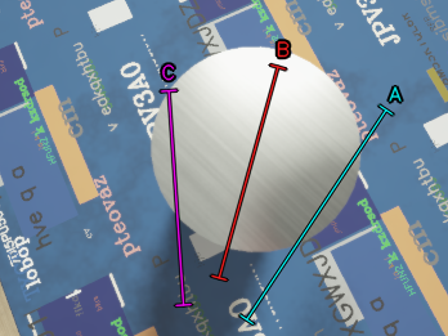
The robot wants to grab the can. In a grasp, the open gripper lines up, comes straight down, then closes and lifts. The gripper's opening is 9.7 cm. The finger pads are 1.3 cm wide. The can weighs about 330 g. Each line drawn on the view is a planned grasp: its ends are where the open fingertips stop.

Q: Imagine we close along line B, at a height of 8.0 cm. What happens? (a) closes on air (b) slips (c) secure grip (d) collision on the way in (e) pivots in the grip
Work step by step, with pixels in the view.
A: Open fingertips: [219, 277] and [278, 67]
Way in: clear.
The fingers overlap it by 4.2 cm from their tips.
Width at the pads: 6.5 cm
Once gripped, the pads press on it head-on.
Weight: about 330 g
Center of mass: [240, 173], 0.3 cm horizontally from the middle of where it's gripped
The pads can hold that.
Answer: c
